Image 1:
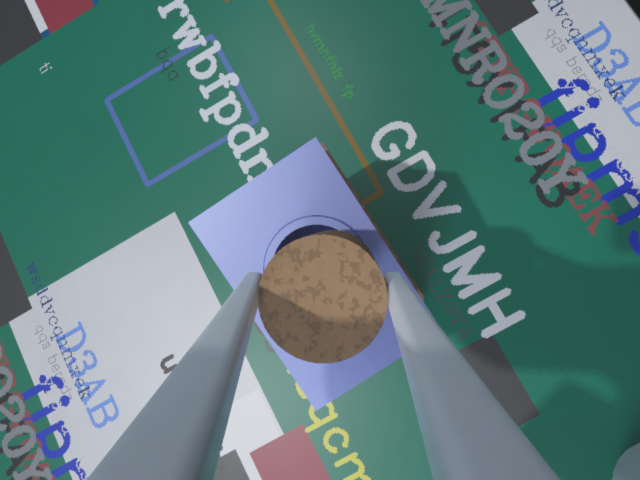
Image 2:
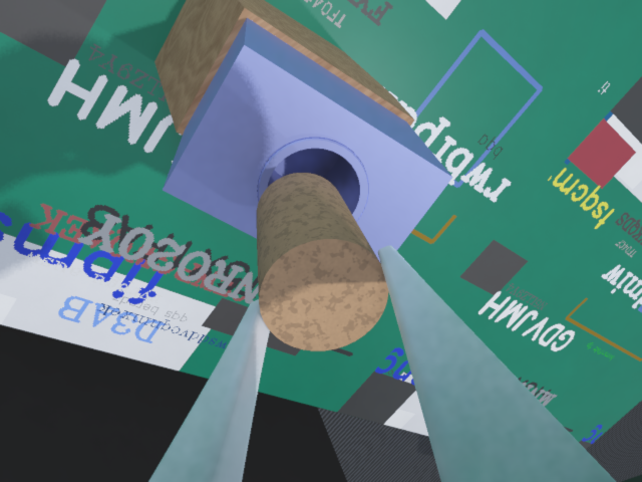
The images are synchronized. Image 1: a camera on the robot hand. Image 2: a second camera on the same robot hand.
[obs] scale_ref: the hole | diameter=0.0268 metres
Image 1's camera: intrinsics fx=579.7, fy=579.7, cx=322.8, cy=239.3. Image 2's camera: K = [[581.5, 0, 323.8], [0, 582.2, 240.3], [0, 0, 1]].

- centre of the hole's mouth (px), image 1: (316, 269)
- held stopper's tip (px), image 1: (333, 272)
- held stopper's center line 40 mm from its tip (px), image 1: (323, 297)
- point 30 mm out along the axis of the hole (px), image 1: (312, 286)
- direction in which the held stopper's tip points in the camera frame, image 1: [0.07, -0.08, 0.99]
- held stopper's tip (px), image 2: (300, 214)
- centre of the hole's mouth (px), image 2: (313, 193)
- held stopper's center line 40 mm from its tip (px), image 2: (322, 290)
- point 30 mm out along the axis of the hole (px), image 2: (325, 241)
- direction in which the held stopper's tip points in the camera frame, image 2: [-0.15, -0.45, 0.88]
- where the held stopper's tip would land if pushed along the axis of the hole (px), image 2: (298, 201)
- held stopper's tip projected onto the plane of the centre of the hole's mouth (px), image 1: (333, 268)

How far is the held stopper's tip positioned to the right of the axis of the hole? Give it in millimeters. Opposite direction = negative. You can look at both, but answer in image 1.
5.0

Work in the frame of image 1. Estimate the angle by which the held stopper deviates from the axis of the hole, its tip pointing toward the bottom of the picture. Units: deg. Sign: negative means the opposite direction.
1

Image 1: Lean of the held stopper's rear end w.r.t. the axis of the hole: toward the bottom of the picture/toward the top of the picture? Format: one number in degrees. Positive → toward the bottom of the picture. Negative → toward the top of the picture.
-1

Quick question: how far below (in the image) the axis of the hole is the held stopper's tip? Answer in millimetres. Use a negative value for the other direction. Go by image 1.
-0.4

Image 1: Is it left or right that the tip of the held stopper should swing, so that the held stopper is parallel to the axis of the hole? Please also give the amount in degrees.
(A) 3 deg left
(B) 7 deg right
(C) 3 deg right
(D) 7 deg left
A
